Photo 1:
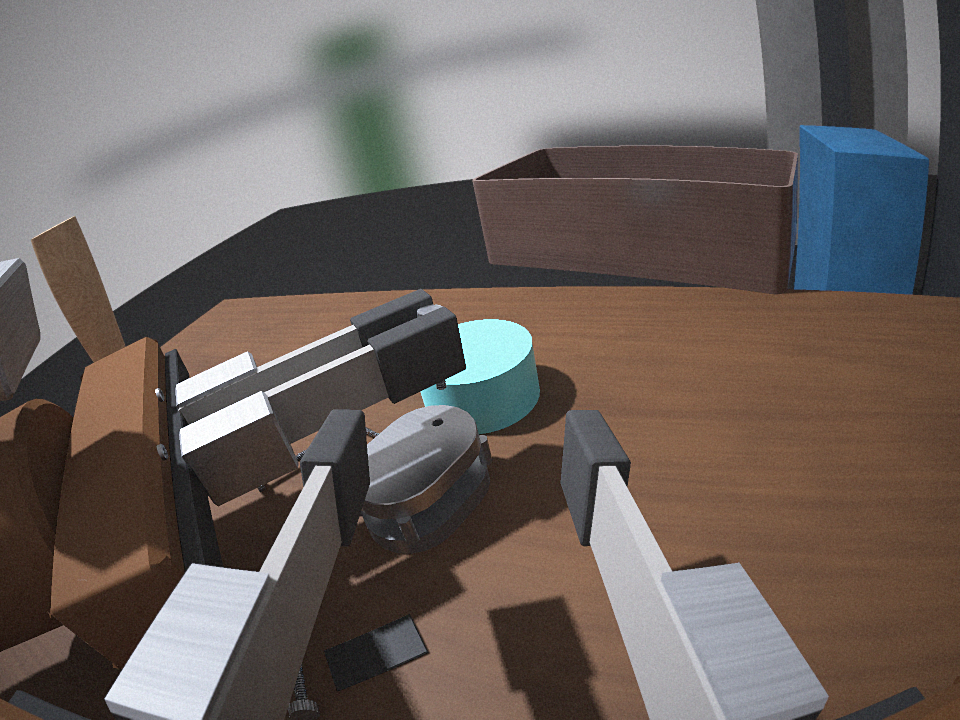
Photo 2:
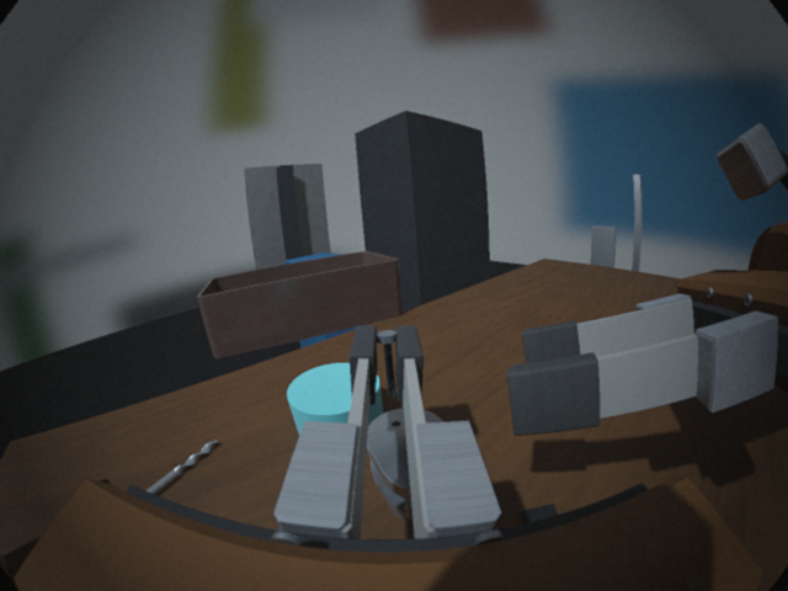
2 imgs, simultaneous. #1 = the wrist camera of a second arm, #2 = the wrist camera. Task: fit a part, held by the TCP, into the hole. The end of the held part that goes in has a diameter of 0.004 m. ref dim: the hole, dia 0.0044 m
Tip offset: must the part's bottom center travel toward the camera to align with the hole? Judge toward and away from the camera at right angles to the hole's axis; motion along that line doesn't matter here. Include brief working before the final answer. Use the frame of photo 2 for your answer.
Photo 2: bottom at (392, 395), hole at (396, 423)
Photo 1: bottom at (441, 387), hole at (437, 422)
Let g be the gap along the axis, d the offset away from photo 2's camera, and s the offset to the right in photo 2
s ≈ -0.4 mm
In photo 2 it looks 13.9 mm out along the axis: 0.76 g + 0.66 d = 13.9
In photo 1 it looks 5.3 mm across the axis (right is positive): 0.95 d + 0.32 s = 5.3
Solving: g = 13.3 mm, d = 5.7 mm
=> yes
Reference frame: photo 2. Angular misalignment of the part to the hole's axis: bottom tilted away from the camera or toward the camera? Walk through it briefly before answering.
If it were straight, the part would be seen about 55° from end-on
It's seen about 61° from end-on
Its upper end leans 61 - 55 = 6° away from the camera, so its bottom points toward the camera
=> toward
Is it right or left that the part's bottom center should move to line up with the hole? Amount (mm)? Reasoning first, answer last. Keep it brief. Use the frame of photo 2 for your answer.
Bottom at (392, 395), hole at (396, 423)
Gap along the axis ≈ 13.4 mm
Pushed straight in, it lands at (394, 416)
Its miss has a component of 0.7 px left
Scale that way ≈ 2.01 px/mm
Offset = 0.7 / 2.01 = 0.3 mm
=> right, 0.3 mm
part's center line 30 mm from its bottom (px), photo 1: (430, 314)
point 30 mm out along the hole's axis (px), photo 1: (418, 357)
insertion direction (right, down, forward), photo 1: [0.19, 0.84, 0.51]
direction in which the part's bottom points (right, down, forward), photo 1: [0.09, 0.88, 0.46]
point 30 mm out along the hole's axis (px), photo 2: (391, 372)
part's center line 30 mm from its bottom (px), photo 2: (386, 337)
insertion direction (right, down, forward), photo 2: [0.08, 0.96, 0.28]
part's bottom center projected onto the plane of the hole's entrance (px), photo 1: (449, 415)
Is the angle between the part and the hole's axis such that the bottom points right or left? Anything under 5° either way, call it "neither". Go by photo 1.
left
